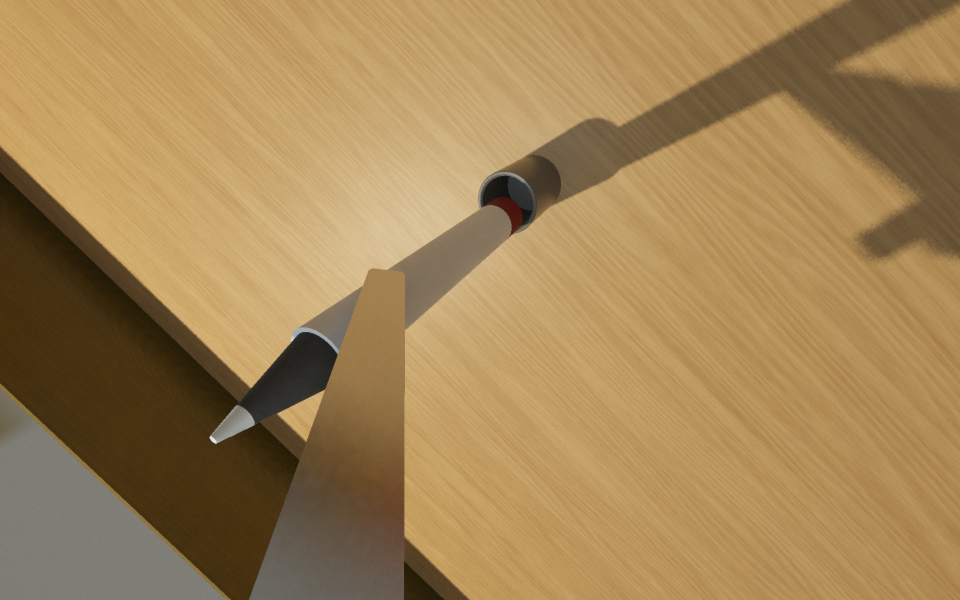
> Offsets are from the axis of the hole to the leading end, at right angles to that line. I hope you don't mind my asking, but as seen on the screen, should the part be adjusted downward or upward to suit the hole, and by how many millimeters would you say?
Upward, 4.0 mm

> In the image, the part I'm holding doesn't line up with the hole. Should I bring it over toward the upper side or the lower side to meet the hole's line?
upper

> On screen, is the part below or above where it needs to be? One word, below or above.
below

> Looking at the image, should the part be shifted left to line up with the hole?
Yes

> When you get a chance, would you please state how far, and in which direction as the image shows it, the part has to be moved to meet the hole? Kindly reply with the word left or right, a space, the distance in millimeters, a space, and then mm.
left 1.7 mm
